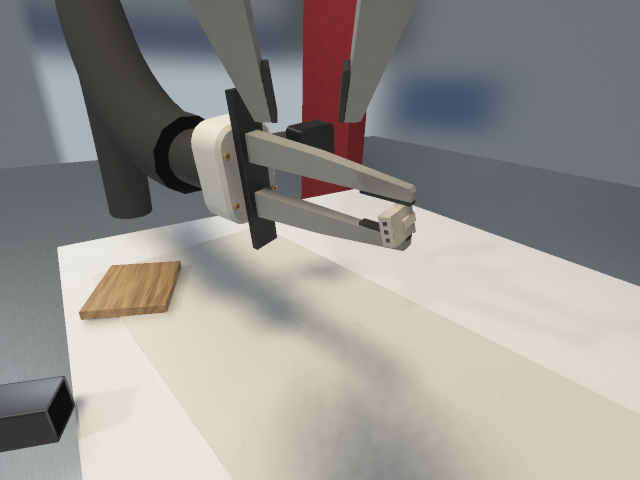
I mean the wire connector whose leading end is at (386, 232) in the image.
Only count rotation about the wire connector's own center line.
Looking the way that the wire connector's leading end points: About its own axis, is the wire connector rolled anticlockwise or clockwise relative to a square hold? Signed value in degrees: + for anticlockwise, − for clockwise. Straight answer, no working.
-14
